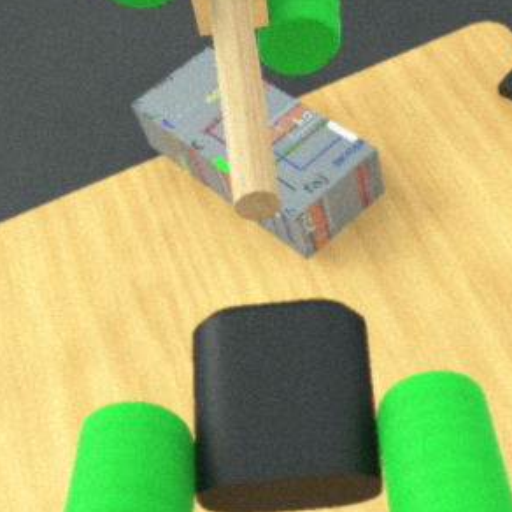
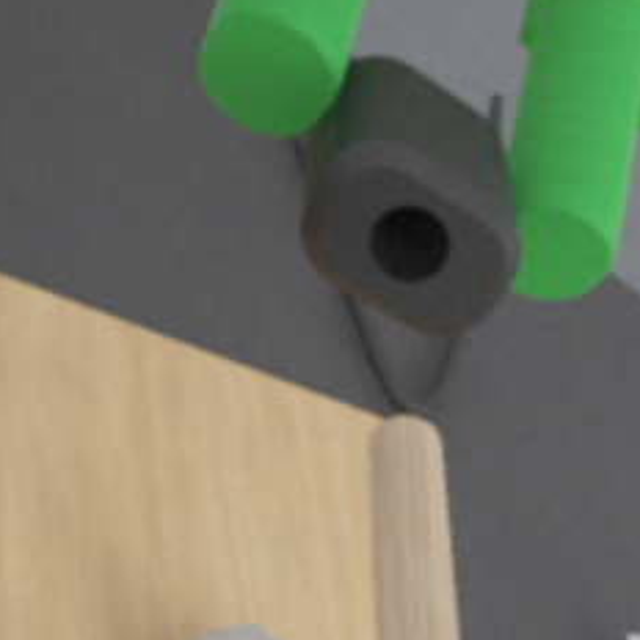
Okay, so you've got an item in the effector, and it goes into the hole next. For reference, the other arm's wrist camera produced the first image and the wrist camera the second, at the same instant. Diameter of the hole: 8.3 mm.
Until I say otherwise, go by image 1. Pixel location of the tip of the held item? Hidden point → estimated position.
[257, 206]

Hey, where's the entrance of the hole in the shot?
[284, 322]

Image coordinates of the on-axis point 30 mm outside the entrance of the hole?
[272, 132]

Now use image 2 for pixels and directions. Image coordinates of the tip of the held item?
[403, 445]

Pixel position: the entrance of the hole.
[409, 244]

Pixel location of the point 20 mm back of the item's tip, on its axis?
[414, 599]

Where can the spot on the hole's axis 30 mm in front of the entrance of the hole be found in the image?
[419, 409]

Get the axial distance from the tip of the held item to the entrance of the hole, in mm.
23.1 mm

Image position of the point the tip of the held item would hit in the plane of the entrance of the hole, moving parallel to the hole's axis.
[398, 320]

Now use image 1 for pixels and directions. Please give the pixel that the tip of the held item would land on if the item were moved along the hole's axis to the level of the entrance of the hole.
[266, 348]

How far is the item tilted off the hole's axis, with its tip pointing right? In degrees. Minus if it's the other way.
+4

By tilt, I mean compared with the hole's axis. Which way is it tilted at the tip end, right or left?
right

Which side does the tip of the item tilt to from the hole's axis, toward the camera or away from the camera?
Toward

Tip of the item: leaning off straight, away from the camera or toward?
Toward

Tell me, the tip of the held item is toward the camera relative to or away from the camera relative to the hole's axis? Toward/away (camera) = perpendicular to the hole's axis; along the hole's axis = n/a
Away

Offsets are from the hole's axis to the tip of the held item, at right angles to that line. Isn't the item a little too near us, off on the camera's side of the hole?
No

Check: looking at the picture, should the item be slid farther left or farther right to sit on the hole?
Farther right

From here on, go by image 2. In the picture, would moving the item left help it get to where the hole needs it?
No

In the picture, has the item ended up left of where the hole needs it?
Yes
